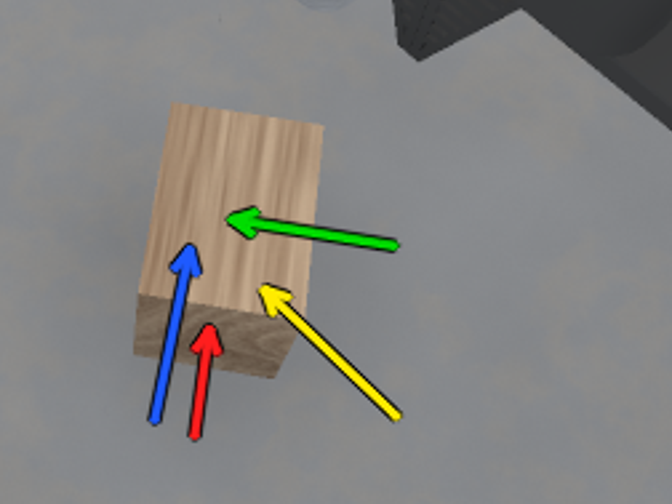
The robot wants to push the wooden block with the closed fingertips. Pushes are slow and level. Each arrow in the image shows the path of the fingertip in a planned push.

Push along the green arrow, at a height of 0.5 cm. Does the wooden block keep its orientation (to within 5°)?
No
